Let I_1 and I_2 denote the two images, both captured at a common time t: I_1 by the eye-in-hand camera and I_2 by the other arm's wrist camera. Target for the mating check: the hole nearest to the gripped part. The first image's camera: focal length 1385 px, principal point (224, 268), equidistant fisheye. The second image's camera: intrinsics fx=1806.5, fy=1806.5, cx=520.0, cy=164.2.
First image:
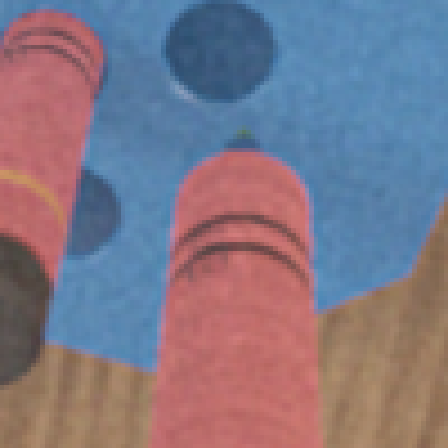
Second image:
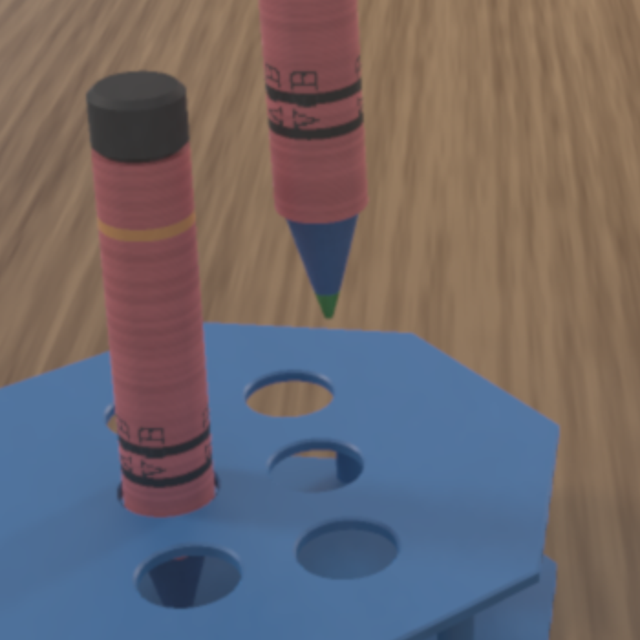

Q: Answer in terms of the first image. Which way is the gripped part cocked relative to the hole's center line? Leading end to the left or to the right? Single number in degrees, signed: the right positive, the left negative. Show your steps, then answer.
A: Leading end at (244, 133)
50 mm back along its center line: (236, 414)
If it were straight, that would be at (251, 414)
The difference has a component of 15.5 px to the left
At about 13.19 px/mm, that's 15.5 / 13.19 = 1.2 mm
Its tail end leans asin(1.2 / 50) = 1° that way, so its leading end points to the right
=> +1
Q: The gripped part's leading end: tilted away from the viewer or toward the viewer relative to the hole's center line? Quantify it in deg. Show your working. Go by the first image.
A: If it were straight, the gripped part would be seen about 25° from end-on
It's seen about 25° from end-on
Its tail end leans 25 - 25 = 0°
=> 0°
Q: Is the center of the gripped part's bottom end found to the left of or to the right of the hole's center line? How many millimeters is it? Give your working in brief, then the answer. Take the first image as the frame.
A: Leading end at (244, 133), hole at (220, 53)
Gap along the axis ≈ 23.7 mm
Pushed straight in, it lands at (242, 52)
Its miss has a component of 22.1 px to the right
Scale that way ≈ 8.18 px/mm
Offset = 22.1 / 8.18 = 2.7 mm
=> right, 2.7 mm
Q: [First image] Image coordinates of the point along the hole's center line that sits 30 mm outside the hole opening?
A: (218, 161)
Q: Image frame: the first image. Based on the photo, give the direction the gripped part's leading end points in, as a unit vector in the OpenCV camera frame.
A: [0.02, -0.51, 0.86]
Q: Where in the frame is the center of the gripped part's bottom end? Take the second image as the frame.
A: (328, 317)
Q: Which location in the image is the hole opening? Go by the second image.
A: (316, 464)
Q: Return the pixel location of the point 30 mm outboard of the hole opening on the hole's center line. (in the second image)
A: (308, 279)
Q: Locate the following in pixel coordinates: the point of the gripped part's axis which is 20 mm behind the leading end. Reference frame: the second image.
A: (320, 186)
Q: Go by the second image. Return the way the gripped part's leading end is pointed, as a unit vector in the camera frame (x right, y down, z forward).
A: [0.02, 0.92, 0.40]
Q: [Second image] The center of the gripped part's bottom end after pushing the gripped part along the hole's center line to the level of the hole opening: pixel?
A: (334, 461)
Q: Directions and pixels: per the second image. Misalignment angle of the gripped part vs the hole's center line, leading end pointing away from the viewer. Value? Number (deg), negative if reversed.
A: 0
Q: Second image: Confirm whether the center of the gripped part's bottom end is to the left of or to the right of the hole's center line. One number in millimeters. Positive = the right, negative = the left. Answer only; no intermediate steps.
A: +2.7
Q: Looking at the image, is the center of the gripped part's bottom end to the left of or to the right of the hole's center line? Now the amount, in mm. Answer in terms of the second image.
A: right, 2.7 mm
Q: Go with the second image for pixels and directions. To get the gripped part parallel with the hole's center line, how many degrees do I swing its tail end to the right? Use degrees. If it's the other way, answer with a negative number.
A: +1
